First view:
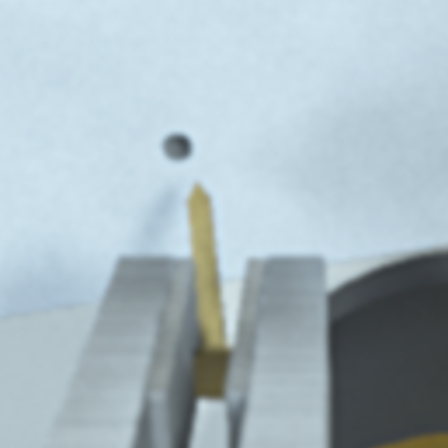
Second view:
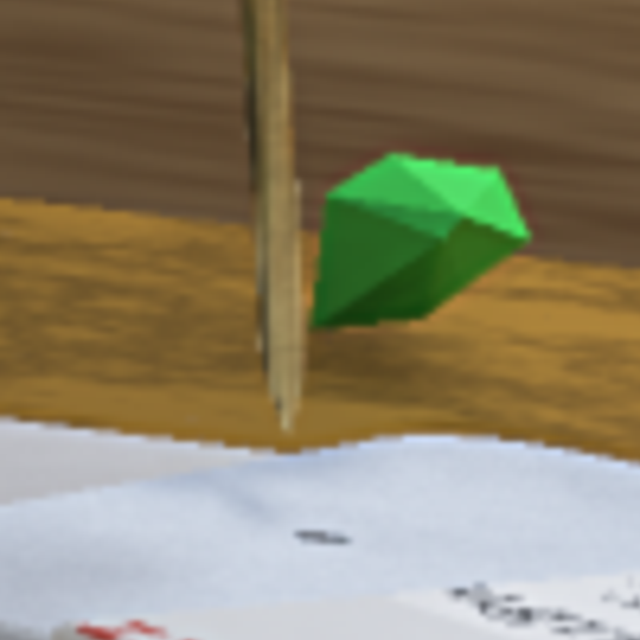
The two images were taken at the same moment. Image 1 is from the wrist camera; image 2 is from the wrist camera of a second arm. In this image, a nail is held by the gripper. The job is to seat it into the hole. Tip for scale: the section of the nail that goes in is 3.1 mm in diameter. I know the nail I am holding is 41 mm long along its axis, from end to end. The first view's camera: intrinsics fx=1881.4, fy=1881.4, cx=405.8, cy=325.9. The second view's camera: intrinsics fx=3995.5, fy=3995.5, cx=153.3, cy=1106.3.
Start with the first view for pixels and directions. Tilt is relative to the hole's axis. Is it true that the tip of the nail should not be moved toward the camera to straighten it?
Yes
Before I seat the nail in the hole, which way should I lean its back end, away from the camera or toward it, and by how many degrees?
Toward the camera, by 2 degrees.
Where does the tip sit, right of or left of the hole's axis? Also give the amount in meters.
right, 0.0033 m
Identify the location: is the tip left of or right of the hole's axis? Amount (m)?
right, 0.0033 m
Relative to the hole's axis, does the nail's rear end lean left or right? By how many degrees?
right, 9°
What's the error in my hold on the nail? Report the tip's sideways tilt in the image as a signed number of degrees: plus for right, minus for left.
-9°
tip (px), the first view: (197, 182)
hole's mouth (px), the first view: (177, 147)
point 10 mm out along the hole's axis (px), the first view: (168, 181)
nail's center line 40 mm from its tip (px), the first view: (216, 372)
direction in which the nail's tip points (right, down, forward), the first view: [-0.14, -0.56, 0.82]
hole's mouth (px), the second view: (322, 537)
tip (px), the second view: (288, 432)
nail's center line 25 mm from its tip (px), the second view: (266, 62)
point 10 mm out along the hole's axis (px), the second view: (337, 394)
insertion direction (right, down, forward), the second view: [-0.09, 0.94, 0.33]
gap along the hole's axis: 0.0073 m
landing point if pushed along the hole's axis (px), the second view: (277, 536)
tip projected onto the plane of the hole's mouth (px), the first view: (202, 157)
